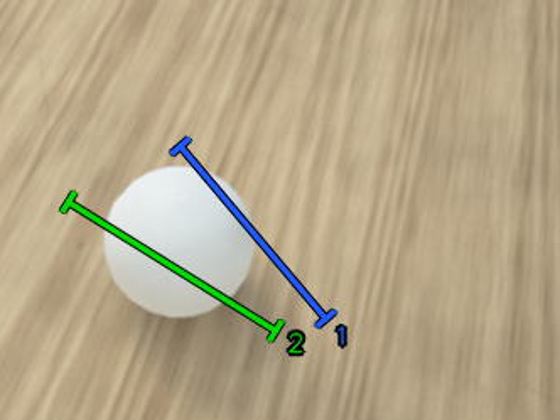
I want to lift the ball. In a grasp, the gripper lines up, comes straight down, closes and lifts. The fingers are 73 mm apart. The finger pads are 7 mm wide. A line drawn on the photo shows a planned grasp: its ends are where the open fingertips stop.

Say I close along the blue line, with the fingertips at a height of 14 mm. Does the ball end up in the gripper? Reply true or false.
false
